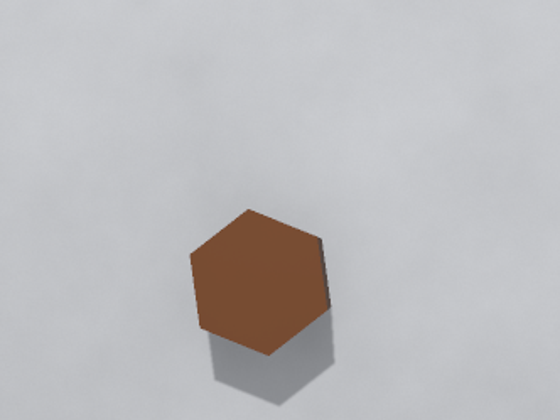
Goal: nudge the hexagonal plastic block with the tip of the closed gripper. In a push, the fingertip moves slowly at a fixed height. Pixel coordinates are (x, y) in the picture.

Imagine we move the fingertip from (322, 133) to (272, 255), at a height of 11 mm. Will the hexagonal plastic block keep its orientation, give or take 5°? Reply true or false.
true
